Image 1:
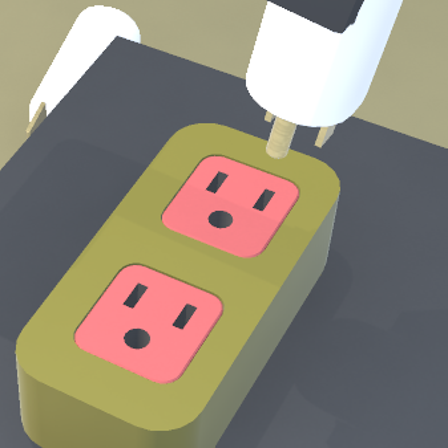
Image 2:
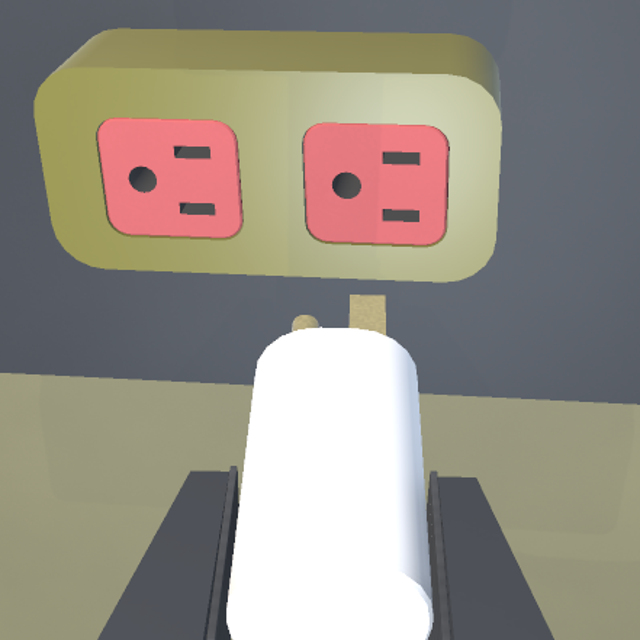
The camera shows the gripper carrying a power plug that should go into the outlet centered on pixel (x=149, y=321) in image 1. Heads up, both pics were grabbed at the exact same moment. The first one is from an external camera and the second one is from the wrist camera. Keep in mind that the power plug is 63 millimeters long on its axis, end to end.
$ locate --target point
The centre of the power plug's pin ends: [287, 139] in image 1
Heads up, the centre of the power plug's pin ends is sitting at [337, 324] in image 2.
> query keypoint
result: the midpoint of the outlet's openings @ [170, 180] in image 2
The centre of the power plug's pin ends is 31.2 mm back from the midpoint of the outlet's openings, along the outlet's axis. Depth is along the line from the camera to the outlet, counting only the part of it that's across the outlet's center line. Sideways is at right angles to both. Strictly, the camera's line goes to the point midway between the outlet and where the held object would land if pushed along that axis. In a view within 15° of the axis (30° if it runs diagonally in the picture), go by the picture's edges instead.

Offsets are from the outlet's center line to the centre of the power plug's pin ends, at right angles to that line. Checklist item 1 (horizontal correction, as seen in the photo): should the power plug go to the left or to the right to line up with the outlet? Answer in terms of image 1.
Left
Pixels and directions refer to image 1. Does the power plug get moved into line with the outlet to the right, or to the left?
left
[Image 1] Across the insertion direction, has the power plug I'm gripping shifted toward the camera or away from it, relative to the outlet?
It has shifted away from the camera.
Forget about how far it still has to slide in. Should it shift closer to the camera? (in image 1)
Yes
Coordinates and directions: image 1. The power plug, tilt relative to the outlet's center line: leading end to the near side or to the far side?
near side
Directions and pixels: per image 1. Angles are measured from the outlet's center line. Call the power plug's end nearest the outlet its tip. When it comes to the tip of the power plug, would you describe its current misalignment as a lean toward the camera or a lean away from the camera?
Toward
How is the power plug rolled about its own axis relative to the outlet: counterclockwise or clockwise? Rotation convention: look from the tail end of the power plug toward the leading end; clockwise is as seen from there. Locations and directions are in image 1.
clockwise
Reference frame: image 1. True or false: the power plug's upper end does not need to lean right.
true
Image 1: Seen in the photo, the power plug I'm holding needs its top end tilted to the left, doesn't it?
Yes
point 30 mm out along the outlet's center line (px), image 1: [152, 231]
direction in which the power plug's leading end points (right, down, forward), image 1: [-0.10, 0.66, 0.74]
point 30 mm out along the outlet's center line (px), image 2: [127, 248]
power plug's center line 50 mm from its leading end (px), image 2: [331, 544]
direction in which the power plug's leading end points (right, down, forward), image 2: [0.00, -0.56, 0.83]
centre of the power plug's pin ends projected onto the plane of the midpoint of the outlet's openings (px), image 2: [355, 244]
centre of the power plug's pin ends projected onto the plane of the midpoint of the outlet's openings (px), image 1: [274, 234]
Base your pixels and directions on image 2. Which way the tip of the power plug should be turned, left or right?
It should be turned to the right.
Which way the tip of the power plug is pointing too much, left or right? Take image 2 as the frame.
It points too much to the left.
